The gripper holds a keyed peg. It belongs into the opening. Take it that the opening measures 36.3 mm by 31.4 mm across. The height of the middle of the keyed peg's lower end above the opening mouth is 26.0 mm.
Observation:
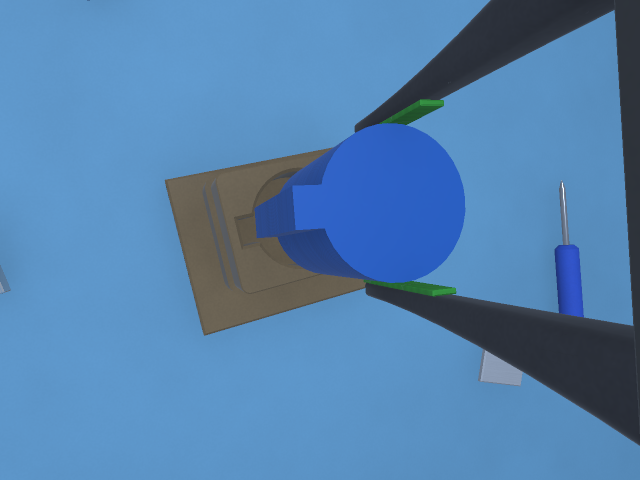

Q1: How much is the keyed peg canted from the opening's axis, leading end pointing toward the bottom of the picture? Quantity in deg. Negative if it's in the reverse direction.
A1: 1
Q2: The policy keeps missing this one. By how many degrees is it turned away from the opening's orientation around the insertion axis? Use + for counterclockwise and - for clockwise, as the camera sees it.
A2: -10°
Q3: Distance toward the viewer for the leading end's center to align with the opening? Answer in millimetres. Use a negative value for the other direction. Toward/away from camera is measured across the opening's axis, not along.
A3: 0.1
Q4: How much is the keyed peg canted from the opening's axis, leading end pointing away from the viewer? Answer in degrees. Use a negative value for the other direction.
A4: 0
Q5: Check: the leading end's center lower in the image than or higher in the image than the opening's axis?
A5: lower
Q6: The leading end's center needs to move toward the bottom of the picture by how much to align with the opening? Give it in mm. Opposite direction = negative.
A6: -1.5
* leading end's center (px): (328, 218)
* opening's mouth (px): (302, 218)
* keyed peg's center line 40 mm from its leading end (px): (393, 203)
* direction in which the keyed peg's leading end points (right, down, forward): [-0.30, 0.03, 0.95]
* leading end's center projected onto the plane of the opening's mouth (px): (303, 222)
